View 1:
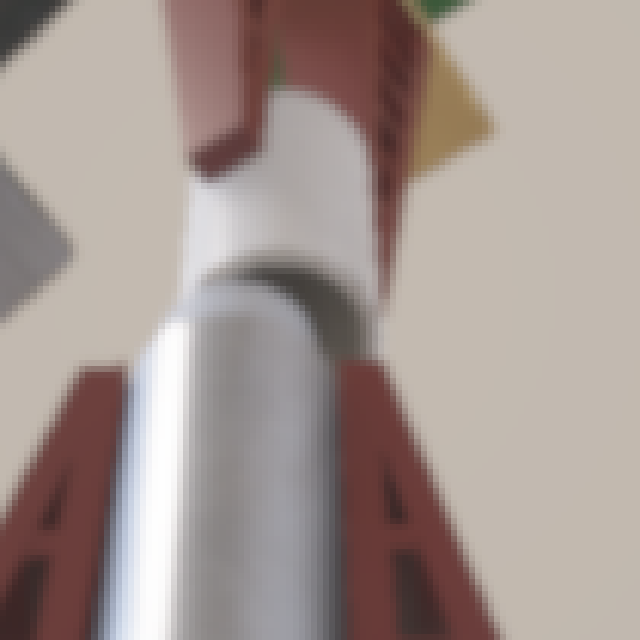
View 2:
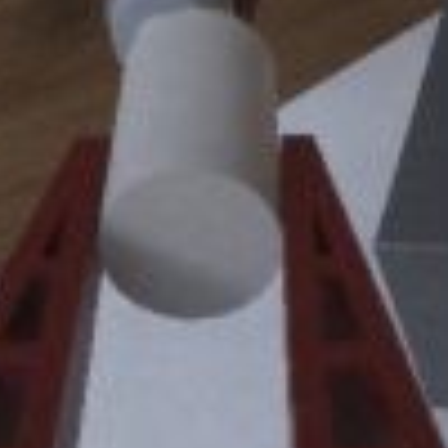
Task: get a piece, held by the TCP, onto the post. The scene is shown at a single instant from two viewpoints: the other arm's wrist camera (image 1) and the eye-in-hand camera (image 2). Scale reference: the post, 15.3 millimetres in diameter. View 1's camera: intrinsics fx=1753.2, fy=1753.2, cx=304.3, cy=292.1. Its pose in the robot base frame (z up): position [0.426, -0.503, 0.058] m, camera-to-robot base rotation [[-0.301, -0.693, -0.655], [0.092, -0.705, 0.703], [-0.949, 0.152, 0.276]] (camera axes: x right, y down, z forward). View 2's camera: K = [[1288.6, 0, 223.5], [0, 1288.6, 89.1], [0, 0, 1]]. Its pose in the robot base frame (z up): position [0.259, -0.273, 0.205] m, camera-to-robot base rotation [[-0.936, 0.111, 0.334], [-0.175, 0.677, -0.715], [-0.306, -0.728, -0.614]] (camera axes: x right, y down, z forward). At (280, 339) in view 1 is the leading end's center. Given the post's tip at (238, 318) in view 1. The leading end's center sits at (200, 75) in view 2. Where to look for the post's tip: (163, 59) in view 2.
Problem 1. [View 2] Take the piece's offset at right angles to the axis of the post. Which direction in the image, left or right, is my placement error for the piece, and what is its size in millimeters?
Right, 4.9 mm

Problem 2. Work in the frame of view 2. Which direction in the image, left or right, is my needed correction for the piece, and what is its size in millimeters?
Left, 4.9 mm

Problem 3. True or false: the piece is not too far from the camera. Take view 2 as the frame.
False

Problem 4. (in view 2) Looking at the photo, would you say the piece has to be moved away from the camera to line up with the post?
No
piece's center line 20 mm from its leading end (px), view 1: (280, 238)
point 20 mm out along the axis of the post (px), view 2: (153, 143)
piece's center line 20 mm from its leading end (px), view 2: (195, 161)
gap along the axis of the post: 1.6 mm
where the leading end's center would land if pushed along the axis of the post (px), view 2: (200, 69)
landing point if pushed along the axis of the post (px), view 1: (280, 348)
